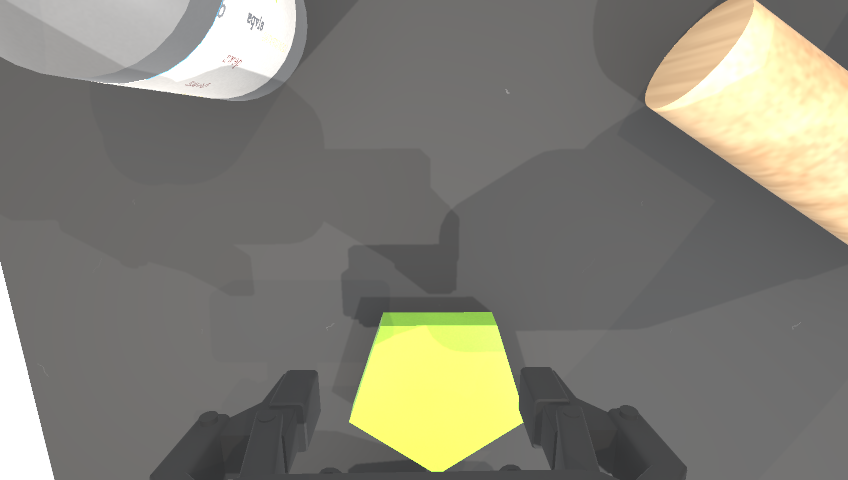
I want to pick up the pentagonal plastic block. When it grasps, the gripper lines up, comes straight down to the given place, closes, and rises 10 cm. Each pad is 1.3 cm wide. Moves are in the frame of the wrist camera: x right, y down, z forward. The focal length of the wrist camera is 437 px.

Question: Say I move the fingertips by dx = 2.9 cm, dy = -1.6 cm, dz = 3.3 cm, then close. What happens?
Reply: A finger hits the pentagonal plastic block on the way in.
